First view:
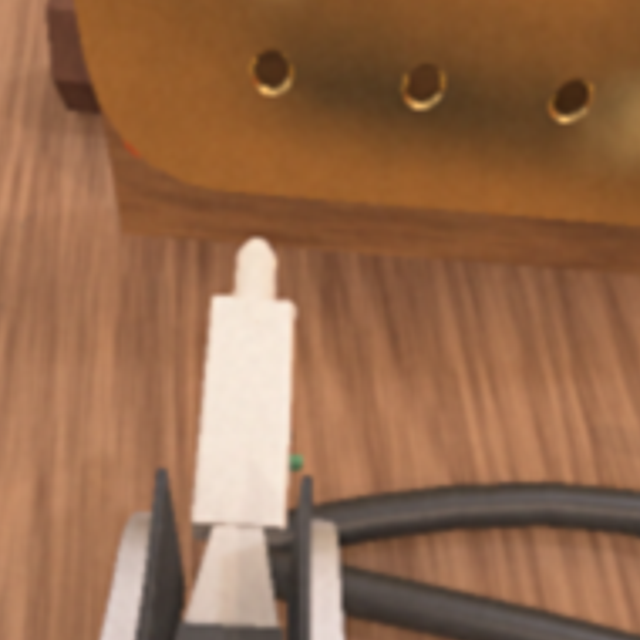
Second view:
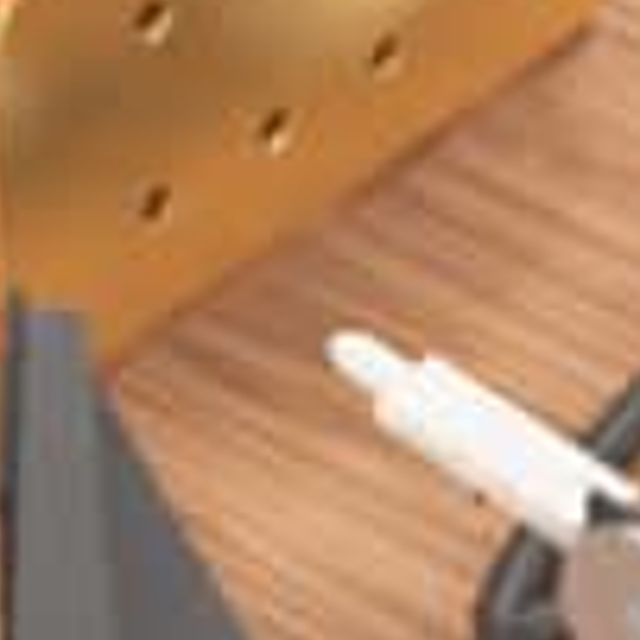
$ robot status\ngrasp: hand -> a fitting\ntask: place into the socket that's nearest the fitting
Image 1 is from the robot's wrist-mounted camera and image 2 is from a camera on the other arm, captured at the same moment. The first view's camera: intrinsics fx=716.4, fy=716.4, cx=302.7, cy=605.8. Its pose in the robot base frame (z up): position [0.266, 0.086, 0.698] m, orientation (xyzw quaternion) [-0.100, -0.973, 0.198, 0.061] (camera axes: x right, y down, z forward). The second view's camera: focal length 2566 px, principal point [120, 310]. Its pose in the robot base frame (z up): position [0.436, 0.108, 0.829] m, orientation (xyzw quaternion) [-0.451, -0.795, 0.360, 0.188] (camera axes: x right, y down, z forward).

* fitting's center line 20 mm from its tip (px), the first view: [248, 388]
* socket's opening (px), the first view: [271, 71]
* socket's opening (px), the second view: [156, 207]
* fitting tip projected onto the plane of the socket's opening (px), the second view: [153, 228]
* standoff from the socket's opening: 28.2 mm
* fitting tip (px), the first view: [257, 247]
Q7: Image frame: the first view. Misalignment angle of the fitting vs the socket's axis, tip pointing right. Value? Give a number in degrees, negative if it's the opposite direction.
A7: 0
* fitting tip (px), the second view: [337, 343]
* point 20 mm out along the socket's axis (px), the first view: [265, 177]
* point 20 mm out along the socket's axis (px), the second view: [286, 287]
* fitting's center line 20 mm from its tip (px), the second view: [479, 438]
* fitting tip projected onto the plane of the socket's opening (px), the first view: [266, 95]
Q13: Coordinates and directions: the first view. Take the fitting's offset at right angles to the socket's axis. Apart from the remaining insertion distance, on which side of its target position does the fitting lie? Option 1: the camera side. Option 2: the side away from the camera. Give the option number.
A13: 2
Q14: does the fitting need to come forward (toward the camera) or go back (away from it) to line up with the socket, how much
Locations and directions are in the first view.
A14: forward, 2.9 mm
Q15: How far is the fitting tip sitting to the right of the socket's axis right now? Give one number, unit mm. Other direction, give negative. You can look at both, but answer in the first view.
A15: -0.5
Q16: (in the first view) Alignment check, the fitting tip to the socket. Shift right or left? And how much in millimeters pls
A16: 0.5 mm right
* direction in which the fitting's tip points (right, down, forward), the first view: [0.03, -0.93, 0.36]
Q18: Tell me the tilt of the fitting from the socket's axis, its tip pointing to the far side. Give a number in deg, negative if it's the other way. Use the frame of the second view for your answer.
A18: -1
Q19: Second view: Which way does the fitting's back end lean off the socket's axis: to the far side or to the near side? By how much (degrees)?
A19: 1° to the far side
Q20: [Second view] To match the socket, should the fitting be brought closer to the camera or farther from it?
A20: Closer
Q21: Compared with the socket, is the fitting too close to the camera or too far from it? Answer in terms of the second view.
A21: Too far
